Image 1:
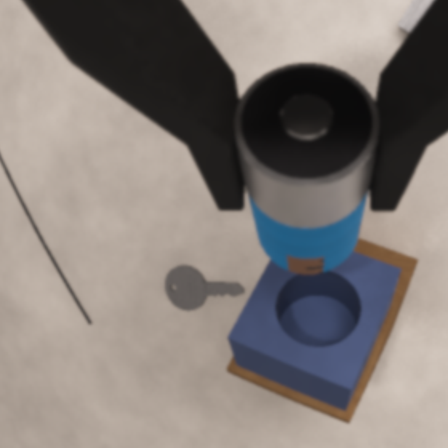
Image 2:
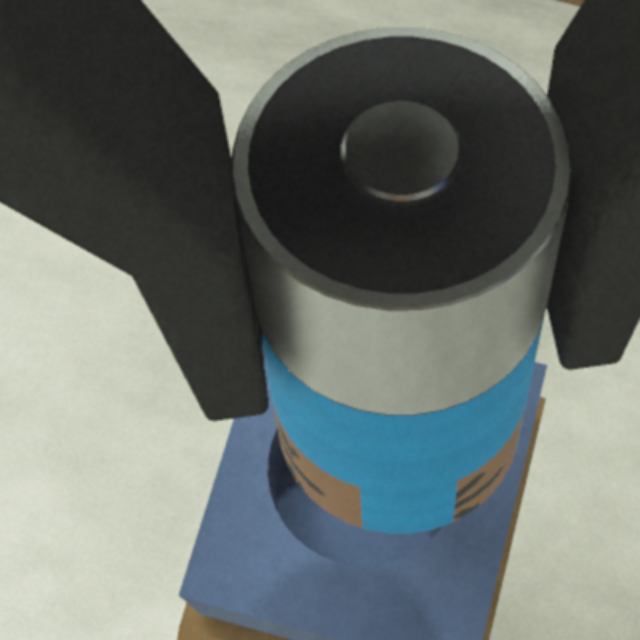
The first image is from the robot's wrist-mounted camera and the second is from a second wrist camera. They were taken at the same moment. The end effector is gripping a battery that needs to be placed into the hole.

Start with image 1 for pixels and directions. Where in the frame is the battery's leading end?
(308, 225)
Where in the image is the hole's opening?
(318, 307)
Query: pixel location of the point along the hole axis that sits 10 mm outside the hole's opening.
(319, 293)
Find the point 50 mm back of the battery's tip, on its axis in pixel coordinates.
(306, 119)
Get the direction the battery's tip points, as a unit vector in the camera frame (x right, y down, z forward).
[0.01, 0.48, 0.88]
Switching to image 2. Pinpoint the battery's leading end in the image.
(399, 418)
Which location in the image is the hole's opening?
(364, 467)
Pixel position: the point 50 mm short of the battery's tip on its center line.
(401, 157)
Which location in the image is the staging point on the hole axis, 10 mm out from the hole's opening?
(364, 452)
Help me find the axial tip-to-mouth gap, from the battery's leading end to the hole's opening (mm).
42.3 mm
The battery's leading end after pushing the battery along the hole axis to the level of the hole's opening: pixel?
(391, 488)
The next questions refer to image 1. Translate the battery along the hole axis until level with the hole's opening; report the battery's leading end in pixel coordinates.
(308, 297)
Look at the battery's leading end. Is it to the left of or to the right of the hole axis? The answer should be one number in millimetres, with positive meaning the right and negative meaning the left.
-3.3
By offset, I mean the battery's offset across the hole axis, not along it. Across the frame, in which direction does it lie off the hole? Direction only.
left
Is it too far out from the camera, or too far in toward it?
Too far out from the camera, 3.4 mm.
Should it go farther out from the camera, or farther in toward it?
Farther in toward the camera, 3.4 mm.
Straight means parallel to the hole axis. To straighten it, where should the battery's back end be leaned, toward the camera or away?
It should be leaned away from the camera.
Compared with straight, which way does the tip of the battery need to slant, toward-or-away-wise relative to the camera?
Toward the camera
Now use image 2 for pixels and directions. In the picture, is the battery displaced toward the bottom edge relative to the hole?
Yes
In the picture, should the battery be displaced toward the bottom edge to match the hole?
No
